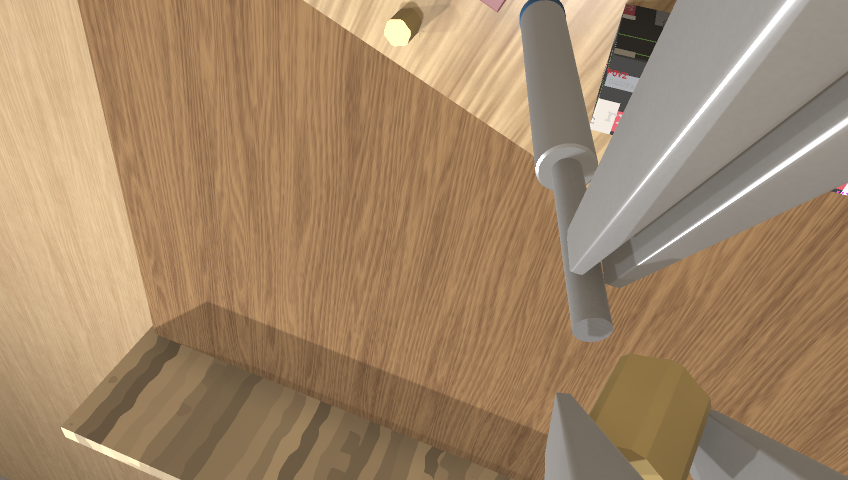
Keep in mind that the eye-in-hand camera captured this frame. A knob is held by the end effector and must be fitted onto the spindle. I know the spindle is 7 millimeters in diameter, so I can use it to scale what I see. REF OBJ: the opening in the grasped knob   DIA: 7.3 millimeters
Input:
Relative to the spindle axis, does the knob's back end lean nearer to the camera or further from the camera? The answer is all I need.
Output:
Nearer

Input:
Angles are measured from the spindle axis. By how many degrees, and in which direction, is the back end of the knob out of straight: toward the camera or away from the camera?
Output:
15.8°, toward the camera

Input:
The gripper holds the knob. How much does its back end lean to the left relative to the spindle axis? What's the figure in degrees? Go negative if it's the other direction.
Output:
26.1

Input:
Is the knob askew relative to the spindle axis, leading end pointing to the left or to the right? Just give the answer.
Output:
Right

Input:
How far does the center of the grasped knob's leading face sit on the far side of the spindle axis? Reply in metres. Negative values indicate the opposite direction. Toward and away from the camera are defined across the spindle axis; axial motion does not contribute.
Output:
0.0035

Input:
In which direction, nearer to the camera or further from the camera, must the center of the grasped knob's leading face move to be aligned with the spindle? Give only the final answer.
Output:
Nearer

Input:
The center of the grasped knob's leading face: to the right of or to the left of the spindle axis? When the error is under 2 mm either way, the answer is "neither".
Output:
Right

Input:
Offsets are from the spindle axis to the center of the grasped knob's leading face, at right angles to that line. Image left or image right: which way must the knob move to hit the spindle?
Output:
Image left

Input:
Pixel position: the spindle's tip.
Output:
(592,330)

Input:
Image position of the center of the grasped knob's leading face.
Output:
(657,391)

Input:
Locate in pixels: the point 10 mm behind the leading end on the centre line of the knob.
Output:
(637,436)

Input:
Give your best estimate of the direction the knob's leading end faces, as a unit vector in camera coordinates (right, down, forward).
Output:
[0.55, -0.52, 0.65]

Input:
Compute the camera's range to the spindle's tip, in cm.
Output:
11.1 cm

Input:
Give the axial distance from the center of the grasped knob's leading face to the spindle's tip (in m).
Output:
0.0112

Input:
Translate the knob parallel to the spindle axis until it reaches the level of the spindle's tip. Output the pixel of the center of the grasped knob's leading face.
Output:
(644,334)

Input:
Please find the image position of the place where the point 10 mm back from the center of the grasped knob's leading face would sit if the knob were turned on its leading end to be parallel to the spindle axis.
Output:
(671,449)
